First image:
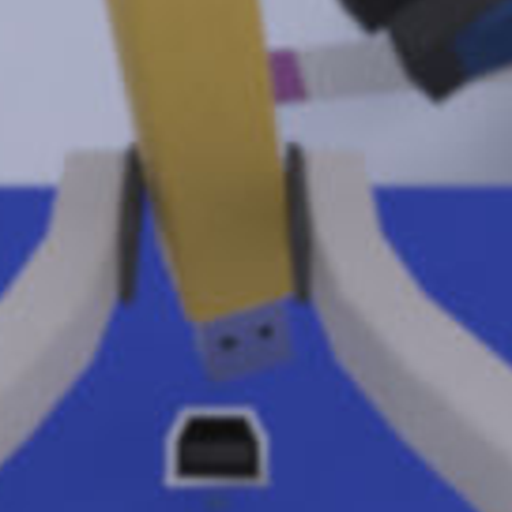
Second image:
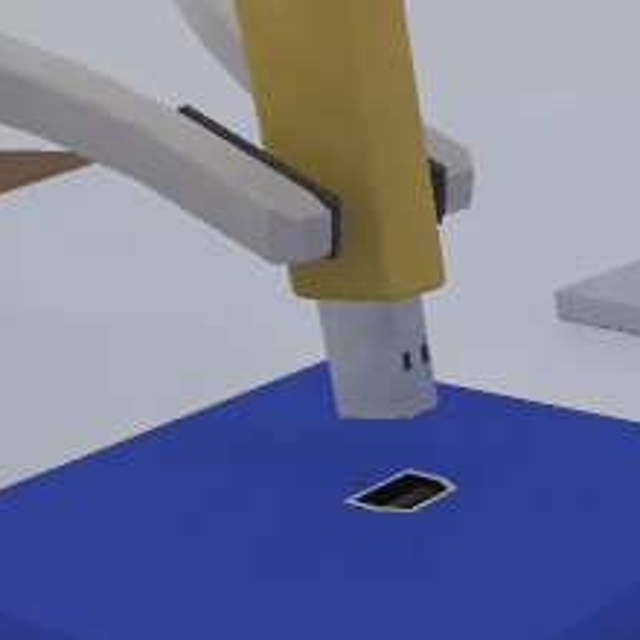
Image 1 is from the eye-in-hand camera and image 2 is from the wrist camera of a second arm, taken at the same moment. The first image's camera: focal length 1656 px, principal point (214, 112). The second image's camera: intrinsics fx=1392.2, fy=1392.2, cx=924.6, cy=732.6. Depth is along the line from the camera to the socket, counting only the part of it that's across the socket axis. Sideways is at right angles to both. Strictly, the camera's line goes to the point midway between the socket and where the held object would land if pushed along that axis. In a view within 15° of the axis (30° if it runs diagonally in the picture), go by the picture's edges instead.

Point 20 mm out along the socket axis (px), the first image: (217, 312)
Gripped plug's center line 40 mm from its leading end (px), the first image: (185, 34)
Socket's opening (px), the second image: (405, 492)

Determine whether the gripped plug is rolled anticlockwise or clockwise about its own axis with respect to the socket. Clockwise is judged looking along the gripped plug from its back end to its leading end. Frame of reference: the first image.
Anticlockwise

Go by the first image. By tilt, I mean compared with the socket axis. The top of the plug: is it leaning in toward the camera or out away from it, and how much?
In toward the camera, 3 degrees

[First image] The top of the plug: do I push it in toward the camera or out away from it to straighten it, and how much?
Out away from the camera, 3 degrees
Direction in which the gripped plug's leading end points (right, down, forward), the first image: [0.12, 0.70, 0.70]
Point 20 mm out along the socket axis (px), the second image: (361, 312)

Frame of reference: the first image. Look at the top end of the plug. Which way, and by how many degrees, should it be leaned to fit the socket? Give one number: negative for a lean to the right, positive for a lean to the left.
-7°

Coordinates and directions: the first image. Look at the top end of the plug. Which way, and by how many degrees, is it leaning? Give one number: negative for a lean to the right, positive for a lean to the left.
+7°
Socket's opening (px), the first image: (217, 447)

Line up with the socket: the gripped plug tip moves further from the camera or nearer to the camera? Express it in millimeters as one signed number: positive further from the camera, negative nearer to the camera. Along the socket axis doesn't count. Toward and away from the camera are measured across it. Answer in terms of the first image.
-3.9

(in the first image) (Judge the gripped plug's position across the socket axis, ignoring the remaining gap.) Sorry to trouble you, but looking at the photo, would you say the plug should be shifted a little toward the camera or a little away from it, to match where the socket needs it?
toward
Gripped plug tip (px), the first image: (241, 345)
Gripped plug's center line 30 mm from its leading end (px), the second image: (336, 94)
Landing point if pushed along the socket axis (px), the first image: (240, 415)
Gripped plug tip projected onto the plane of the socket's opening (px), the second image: (416, 507)
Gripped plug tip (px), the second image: (393, 411)
